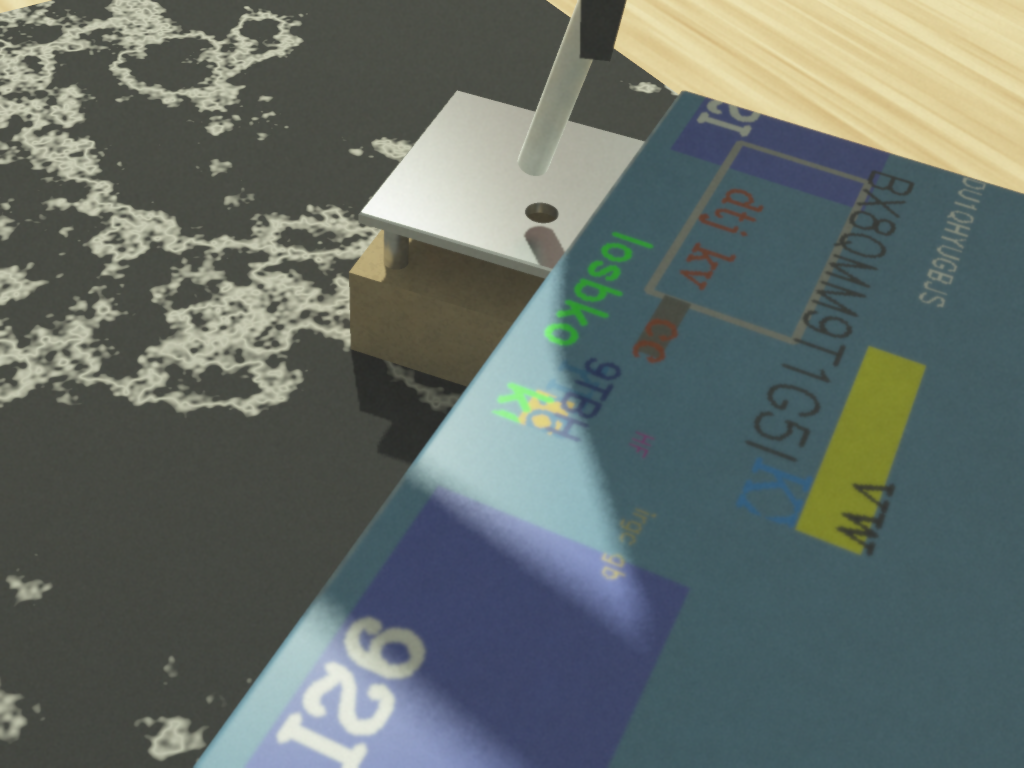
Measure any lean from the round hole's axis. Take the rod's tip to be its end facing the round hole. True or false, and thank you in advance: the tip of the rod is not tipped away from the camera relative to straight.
False
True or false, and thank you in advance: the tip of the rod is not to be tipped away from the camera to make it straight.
True
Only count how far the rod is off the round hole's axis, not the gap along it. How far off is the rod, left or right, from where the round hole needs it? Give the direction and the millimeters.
3 mm left
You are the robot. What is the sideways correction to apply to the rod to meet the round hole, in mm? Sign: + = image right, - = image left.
+3 mm
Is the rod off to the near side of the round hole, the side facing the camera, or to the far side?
far
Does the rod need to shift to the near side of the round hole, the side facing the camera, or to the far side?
near
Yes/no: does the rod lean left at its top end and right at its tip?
no
